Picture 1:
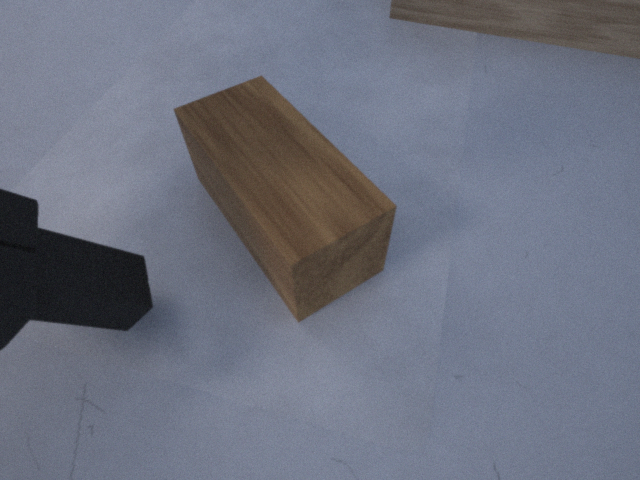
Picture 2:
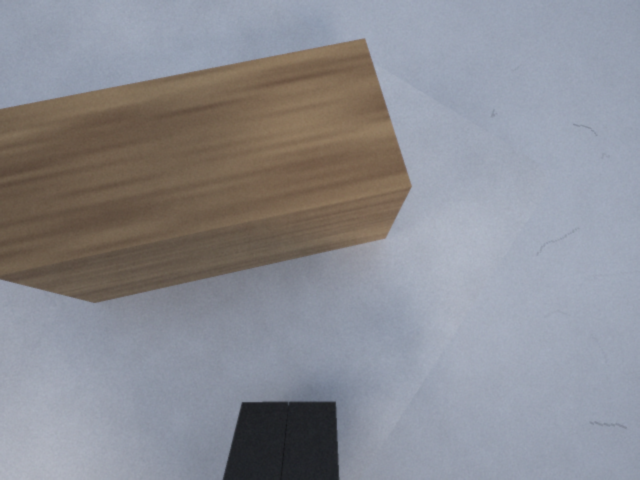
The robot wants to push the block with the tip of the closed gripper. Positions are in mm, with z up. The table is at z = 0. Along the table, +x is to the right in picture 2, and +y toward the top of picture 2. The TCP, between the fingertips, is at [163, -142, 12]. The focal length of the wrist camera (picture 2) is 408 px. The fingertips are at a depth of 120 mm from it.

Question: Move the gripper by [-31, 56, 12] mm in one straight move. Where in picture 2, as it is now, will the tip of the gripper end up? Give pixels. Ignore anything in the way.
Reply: [190, 228]

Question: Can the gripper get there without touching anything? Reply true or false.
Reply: false
